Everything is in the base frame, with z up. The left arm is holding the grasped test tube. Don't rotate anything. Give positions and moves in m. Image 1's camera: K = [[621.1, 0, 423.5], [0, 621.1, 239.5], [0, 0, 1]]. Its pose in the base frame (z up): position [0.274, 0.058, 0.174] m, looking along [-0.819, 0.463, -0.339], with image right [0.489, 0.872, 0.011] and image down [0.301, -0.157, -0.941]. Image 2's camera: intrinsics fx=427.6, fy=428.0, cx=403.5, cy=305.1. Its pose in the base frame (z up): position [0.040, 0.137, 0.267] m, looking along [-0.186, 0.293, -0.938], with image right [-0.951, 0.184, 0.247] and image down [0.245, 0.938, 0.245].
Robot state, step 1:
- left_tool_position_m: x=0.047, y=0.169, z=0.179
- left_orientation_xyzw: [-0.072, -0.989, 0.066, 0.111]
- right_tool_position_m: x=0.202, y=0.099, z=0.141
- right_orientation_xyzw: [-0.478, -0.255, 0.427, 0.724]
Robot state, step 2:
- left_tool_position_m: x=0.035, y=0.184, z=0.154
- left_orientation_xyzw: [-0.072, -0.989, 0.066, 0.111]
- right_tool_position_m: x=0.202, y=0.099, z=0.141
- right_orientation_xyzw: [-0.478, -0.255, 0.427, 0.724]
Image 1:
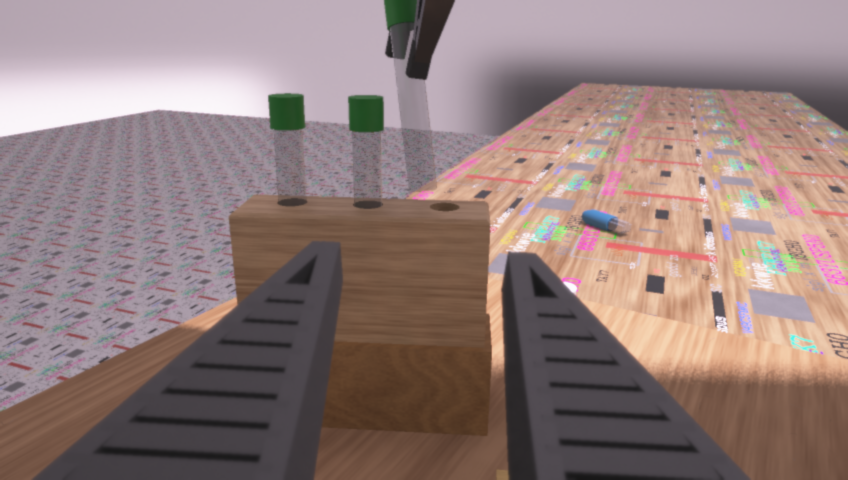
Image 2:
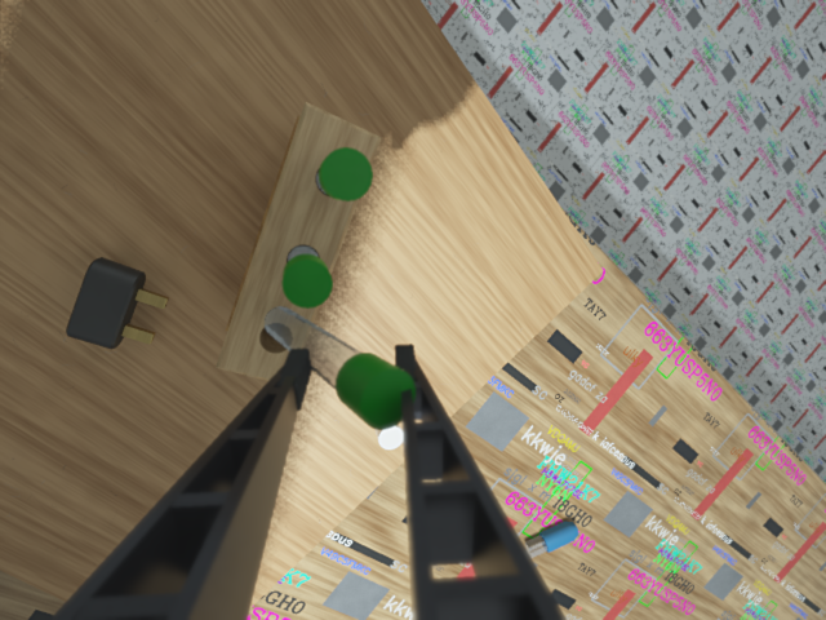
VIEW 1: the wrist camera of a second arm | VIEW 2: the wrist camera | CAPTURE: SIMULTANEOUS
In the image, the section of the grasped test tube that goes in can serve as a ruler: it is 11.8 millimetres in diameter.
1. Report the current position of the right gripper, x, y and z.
x=0.202, y=0.099, z=0.141
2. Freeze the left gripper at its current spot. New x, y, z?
x=0.035, y=0.184, z=0.154
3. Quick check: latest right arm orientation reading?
[-0.478, -0.255, 0.427, 0.724]
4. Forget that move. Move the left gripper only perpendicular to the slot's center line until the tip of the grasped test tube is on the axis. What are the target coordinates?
x=0.039, y=0.192, z=0.154
